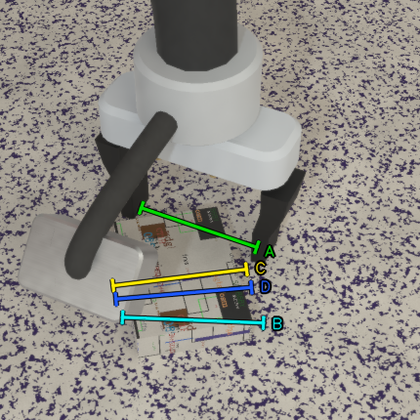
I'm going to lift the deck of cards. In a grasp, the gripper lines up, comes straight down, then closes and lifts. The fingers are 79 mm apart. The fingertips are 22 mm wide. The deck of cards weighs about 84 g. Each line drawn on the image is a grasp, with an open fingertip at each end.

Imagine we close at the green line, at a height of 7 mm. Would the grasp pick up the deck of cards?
No.
